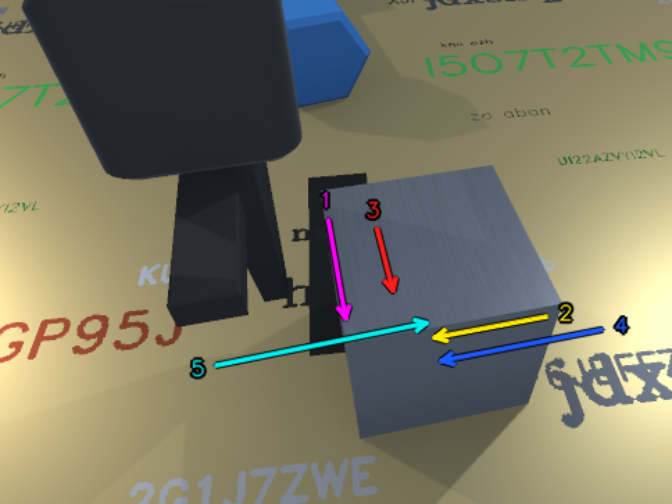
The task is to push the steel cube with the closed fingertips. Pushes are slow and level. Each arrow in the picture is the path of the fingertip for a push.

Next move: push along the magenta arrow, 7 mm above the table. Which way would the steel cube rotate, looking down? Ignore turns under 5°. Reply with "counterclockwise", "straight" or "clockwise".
counterclockwise
